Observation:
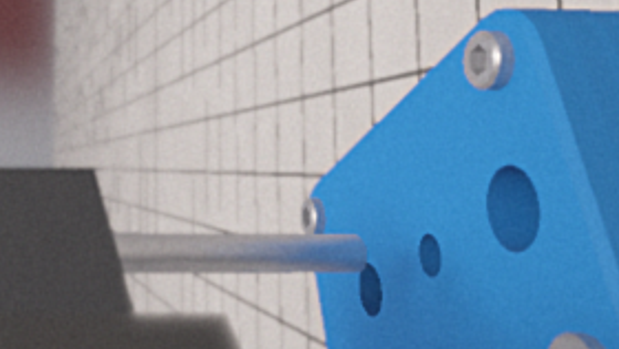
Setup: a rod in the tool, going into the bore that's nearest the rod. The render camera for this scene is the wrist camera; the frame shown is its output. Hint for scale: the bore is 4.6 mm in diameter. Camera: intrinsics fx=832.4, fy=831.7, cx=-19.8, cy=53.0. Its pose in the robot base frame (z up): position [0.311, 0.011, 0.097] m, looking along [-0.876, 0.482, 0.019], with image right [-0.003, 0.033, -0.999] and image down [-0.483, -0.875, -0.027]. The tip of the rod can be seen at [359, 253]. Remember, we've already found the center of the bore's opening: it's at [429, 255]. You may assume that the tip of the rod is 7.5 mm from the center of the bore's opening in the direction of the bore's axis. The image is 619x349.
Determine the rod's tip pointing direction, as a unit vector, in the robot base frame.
[-0.23, 0.09, -0.97]

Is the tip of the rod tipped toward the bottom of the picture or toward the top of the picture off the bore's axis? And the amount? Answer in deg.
1.5° up

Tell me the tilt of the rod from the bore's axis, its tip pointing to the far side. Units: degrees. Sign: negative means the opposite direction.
14.5

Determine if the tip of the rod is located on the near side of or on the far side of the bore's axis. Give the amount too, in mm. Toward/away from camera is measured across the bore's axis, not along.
0.0 mm

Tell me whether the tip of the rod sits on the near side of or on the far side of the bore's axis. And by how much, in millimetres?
0.0 mm
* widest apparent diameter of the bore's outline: 44 px
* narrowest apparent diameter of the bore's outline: 22 px
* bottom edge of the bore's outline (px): [431, 277]
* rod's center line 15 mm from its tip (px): [234, 253]
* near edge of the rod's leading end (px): [368, 253]
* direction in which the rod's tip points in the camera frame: [0.97, 0.06, 0.23]
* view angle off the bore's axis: 63.0°
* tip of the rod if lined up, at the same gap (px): [359, 253]
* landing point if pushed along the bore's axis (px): [430, 255]
